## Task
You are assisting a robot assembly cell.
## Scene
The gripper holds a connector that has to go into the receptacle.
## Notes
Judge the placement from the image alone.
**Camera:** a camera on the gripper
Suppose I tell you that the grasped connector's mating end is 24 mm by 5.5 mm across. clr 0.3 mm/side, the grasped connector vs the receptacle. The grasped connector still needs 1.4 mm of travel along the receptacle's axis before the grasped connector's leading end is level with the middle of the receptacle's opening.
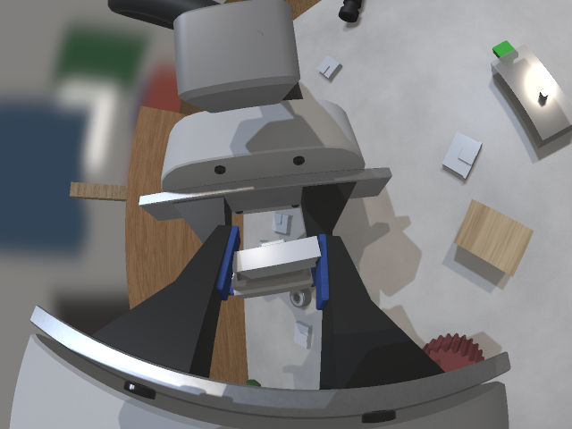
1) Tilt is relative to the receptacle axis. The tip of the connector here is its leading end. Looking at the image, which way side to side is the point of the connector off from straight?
Right
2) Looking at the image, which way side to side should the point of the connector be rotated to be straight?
Left
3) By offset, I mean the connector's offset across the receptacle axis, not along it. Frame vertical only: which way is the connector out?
Toward the top
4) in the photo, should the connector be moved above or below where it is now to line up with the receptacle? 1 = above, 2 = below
2
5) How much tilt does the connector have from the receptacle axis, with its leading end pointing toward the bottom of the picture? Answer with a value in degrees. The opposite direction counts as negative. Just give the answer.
-3
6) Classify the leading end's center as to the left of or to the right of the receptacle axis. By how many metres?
right, 0.005 m
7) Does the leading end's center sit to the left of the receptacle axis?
no
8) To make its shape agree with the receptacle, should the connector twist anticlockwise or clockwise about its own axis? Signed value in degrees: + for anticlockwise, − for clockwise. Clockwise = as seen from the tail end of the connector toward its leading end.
0
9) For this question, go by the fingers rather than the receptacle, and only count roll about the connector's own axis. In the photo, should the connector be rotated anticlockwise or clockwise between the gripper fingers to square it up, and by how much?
It should be rotated 15° clockwise between the fingers.
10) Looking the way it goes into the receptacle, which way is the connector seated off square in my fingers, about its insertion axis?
Counterclockwise
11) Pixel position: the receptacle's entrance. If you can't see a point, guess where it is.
(268, 268)
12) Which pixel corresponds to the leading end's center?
(282, 265)
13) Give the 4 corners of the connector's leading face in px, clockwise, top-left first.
(249, 264), (313, 252), (316, 266), (251, 278)
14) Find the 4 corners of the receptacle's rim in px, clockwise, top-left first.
(235, 265), (300, 254), (303, 270), (237, 281)
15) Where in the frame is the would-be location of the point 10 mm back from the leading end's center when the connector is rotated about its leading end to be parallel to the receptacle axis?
(281, 259)
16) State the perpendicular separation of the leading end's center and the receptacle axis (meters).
0.005 m
